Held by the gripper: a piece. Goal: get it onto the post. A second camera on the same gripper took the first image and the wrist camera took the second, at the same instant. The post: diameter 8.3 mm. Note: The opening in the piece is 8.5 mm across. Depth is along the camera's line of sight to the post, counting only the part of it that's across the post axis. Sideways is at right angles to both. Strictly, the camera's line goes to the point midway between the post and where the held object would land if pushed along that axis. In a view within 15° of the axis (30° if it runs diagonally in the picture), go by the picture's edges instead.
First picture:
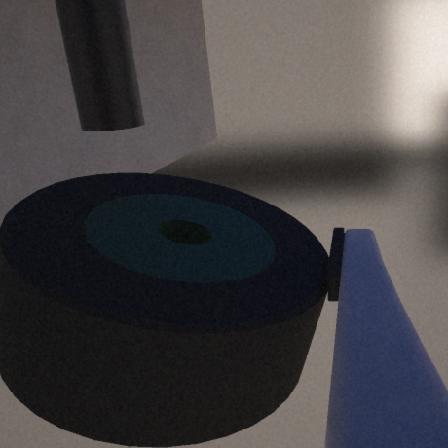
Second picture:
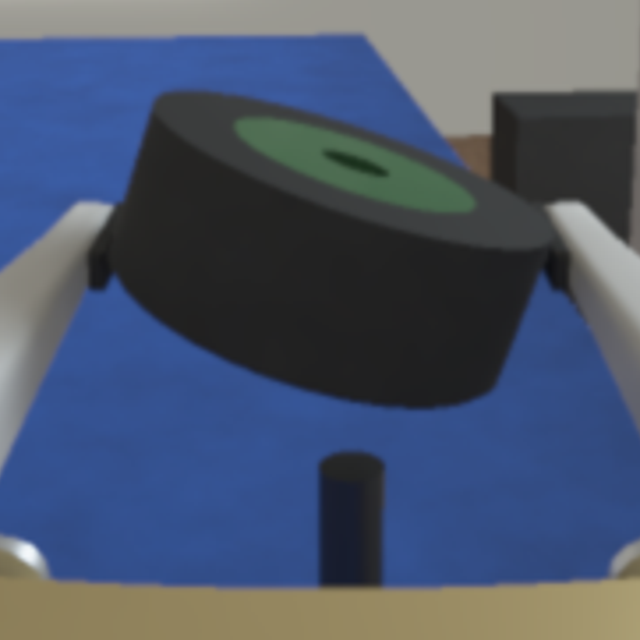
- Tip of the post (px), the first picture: (113, 126)
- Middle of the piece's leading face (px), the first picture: (186, 232)
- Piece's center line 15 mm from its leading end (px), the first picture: (171, 307)
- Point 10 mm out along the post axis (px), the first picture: (126, 193)
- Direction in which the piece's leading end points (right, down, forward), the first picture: [0.28, -0.89, -0.35]
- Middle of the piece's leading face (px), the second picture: (304, 312)
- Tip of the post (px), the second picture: (351, 465)
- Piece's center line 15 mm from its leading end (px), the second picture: (343, 200)
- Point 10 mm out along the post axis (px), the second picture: (352, 393)
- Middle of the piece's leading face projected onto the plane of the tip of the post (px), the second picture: (305, 444)
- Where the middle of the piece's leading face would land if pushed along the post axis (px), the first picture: (169, 118)
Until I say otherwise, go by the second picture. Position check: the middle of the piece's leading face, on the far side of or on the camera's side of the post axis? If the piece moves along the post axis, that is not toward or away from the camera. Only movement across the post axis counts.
Far side
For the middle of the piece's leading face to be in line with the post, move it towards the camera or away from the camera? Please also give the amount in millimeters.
Towards, 5.8 mm
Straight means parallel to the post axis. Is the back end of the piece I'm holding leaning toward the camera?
No.
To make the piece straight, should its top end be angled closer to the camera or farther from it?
It should be angled closer to the camera.
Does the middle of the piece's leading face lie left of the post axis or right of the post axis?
Left
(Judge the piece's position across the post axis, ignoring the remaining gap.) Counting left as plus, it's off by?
5.8 mm
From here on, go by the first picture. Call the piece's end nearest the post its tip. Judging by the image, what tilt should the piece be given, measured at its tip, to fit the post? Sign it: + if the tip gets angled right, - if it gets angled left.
-15.9°
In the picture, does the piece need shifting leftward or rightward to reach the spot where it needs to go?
It needs shifting leftward.
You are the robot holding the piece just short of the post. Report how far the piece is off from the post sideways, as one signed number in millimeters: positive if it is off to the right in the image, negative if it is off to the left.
+7.7 mm
